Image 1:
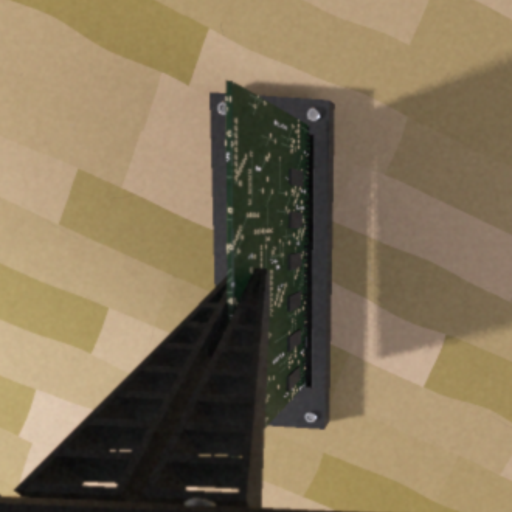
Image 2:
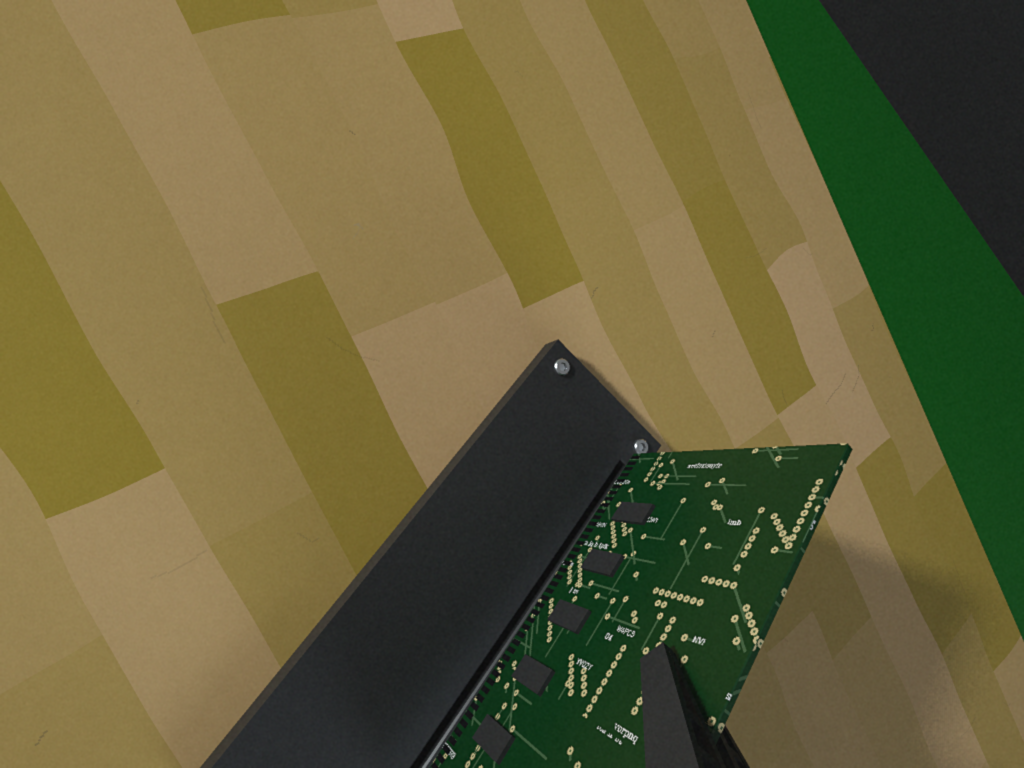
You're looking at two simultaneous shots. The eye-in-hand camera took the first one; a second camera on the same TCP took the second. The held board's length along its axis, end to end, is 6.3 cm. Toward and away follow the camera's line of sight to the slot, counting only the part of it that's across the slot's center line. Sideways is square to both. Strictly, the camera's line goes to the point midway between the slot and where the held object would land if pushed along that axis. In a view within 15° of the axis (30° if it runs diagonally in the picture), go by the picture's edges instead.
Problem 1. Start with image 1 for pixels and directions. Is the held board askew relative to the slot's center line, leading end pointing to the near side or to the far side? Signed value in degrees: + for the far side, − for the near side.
1
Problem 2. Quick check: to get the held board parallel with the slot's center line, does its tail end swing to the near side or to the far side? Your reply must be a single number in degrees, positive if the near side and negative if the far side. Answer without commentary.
-1
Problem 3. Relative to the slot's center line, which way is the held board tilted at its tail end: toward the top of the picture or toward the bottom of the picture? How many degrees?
Up, 1 degree
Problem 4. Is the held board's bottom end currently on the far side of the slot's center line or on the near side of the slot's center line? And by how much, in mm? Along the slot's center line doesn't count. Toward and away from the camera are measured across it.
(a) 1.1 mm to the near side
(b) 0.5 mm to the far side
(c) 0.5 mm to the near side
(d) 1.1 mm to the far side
a
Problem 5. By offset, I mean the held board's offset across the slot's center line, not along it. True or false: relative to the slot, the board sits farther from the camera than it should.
False
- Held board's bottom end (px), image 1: [305, 260]
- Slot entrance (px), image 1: [309, 266]
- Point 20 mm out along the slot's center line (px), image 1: [291, 273]
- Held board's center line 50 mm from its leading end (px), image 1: [250, 276]
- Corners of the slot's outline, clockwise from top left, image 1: [307, 138], [313, 139], [311, 383], [305, 382]
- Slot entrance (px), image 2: [520, 615]
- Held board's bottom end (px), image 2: [535, 609]
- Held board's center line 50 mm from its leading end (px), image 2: [676, 670]
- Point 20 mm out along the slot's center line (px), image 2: [559, 637]
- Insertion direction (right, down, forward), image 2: [-0.41, 0.12, 0.90]
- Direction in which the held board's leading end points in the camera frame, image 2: [-0.44, 0.13, 0.89]
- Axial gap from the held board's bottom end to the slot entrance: 4.7 mm
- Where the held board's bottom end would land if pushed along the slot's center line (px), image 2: [526, 605]
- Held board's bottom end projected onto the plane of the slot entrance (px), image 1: [309, 258]
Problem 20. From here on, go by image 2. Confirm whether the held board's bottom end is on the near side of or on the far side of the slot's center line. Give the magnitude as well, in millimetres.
Far side, 0.5 mm
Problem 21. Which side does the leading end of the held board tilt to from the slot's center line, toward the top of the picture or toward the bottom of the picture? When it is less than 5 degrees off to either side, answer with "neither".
neither
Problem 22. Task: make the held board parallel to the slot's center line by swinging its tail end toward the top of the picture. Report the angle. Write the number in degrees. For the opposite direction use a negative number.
-2
